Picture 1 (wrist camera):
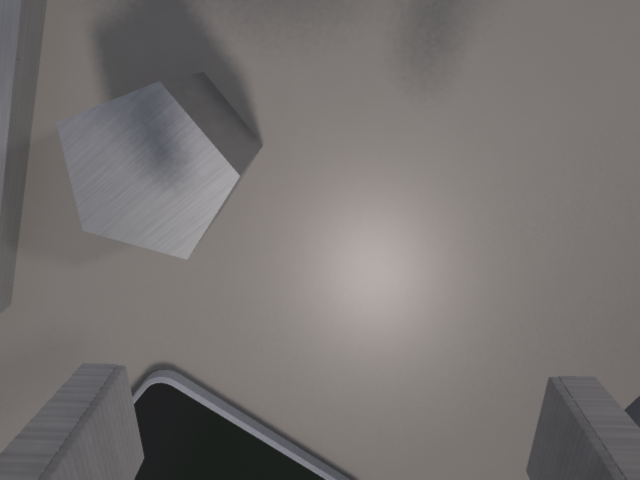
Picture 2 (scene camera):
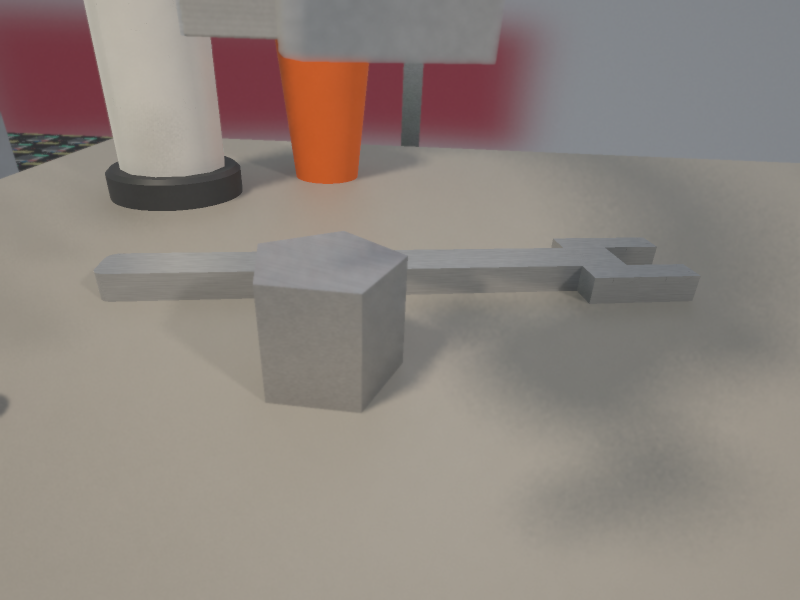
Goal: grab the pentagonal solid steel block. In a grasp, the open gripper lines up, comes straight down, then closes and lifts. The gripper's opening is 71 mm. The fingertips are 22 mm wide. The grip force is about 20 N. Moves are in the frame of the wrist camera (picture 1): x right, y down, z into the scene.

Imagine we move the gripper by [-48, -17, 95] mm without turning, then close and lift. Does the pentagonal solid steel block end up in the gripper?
No

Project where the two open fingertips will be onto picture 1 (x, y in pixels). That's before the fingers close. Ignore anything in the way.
[110, 275] and [293, 279]

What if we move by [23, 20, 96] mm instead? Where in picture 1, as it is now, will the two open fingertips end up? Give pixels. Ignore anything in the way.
[294, 372] and [479, 377]

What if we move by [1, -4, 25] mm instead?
[183, 355] and [488, 363]
